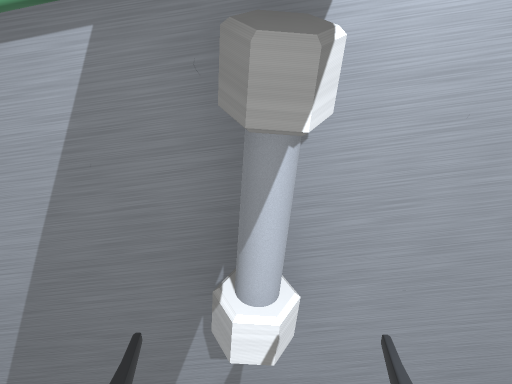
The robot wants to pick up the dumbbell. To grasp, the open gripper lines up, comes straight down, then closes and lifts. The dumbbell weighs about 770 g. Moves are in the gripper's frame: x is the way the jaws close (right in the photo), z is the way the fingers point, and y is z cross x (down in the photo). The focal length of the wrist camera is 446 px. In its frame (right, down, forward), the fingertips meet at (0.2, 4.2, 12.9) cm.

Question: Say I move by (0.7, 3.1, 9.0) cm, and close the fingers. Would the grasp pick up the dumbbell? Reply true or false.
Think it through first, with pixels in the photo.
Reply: Open fingertips: (206, 230) and (345, 231)
Their height above the table: 1.7 cm
Way in: clear.
The fingers overlap it by 1.5 cm from their tips.
Width at the pads: 2.3 cm
Once gripped, the pads press on it head-on.
Weight: about 770 g
Center of mass: (264, 214), 1.3 cm horizontally from the middle of where it's gripped
The pads can hold that.
Answer: true
